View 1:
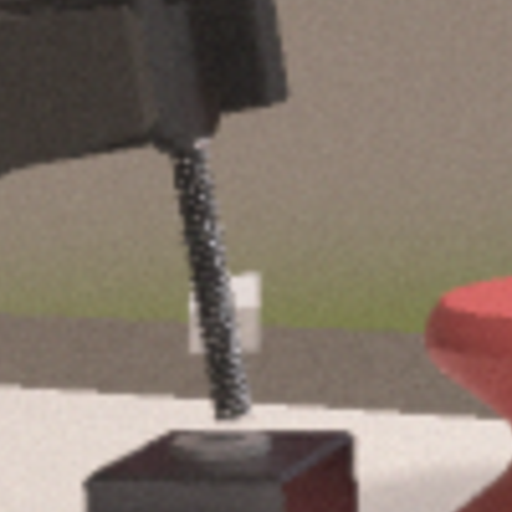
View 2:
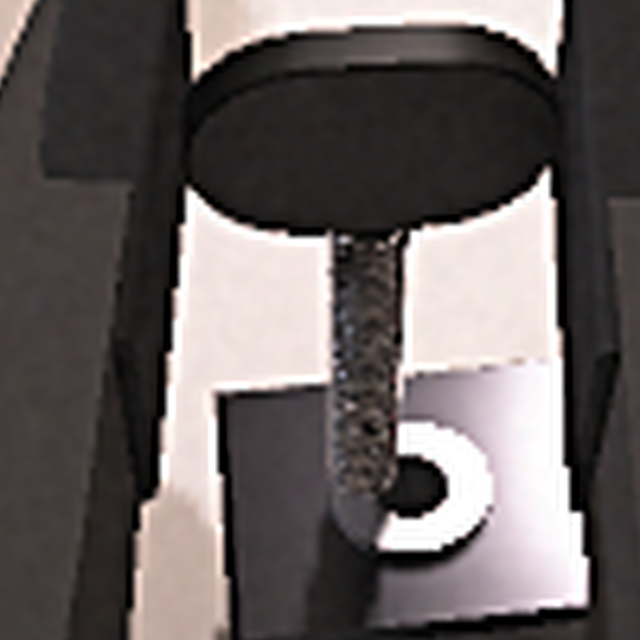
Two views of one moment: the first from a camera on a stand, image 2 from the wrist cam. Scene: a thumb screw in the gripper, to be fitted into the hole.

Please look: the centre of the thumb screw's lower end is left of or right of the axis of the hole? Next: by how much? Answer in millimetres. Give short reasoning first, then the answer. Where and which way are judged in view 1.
Tip at (234, 418), hole at (220, 438)
Gap along the axis ≈ 1.7 mm
Pushed straight in, it lands at (235, 433)
Its miss has a component of 14.8 px right
Scale that way ≈ 8.51 px/mm
Offset = 14.8 / 8.51 = 1.7 mm
Answer: right, 1.7 mm
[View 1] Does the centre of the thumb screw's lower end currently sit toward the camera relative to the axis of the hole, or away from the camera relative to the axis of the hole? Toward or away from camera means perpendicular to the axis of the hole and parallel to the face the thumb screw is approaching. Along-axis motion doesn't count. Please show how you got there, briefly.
View 1: tip at (234, 418), hole at (220, 438)
View 2: tip at (363, 469), hole at (410, 485)
Let g be the gap along the axis, d the offset away from view 1's camera, and s the offset to the right in view 1
s ≈ 1.7 mm
In view 1 it looks 2.2 mm out along the axis: 0.98 g + 0.18 d = 2.2
In view 2 it looks -3.3 mm across the axis (right is positive): -0.91 d - 0.41 s = -3.3
Solving: g = 1.7 mm, d = 2.9 mm
Answer: away
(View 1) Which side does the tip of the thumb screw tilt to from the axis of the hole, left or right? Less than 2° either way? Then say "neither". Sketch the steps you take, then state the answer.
Tip at (234, 418)
30 mm back along its center line: (188, 154)
If it were straight, that would be at (223, 149)
The difference has a component of 35.0 px left
At about 8.83 px/mm, that's 35.0 / 8.83 = 4.0 mm
Its rear end leans asin(4.0 / 30) = 8° that way, so its tip points right
Answer: right
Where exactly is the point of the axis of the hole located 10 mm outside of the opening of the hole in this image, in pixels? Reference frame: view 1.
(216, 351)
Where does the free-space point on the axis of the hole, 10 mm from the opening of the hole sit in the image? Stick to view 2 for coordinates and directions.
(407, 401)
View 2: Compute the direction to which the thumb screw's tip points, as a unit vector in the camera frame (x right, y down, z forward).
[-0.05, 0.73, 0.68]
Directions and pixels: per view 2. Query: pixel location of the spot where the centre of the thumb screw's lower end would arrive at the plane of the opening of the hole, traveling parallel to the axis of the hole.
(364, 483)
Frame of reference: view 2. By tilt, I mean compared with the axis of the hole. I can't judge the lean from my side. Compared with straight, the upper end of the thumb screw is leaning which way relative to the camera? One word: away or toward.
toward
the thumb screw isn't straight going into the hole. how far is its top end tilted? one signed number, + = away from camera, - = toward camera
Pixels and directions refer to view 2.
-7°
